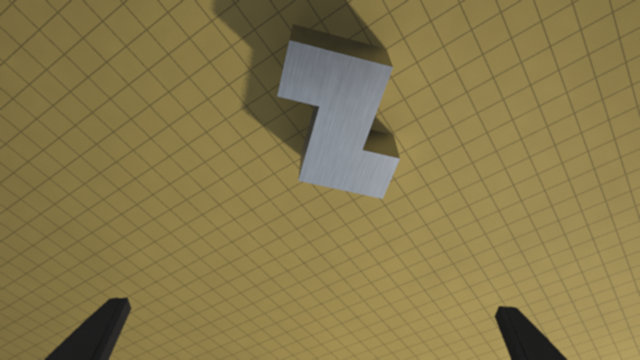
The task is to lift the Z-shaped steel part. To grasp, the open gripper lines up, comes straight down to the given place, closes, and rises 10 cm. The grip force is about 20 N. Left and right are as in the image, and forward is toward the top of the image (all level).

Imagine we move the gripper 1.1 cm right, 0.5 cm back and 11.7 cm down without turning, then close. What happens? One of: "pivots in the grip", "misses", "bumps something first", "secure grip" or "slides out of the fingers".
misses
